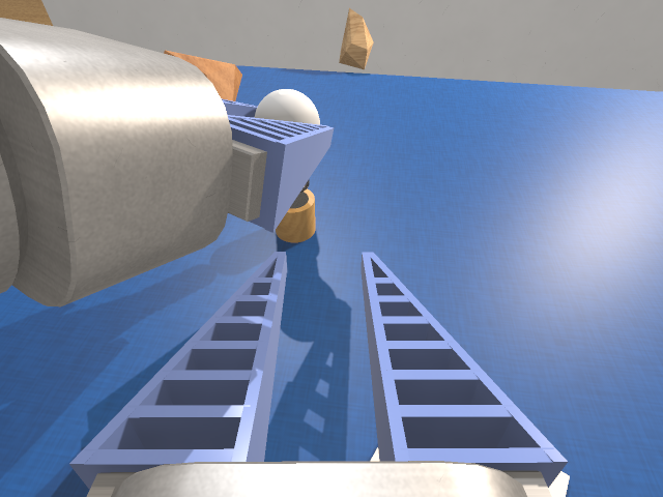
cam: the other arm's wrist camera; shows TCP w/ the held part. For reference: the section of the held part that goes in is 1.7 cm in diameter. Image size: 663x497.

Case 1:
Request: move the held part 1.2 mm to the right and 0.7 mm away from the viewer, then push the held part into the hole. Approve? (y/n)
No. That move goes the wrong way. Swing the held part's back end 2° to the right and 2° away from the viewer, pivoting on its bottom. Shift the held part 1.2 mm to the left and 0.7 mm away from the viewer. Then slide it straight in.
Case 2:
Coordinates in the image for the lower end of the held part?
x=294, y=184
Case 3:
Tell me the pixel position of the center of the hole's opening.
x=293, y=198
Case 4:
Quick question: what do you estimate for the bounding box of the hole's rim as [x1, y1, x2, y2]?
[277, 189, 308, 208]
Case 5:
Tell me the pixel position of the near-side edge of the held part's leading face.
x=295, y=193
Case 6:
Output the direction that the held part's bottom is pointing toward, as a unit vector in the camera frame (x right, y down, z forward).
[0.02, 0.67, 0.74]
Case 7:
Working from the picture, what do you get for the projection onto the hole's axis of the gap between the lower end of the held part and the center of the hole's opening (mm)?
10.0 mm
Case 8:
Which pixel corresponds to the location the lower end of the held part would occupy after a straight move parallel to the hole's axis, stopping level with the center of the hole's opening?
x=295, y=199
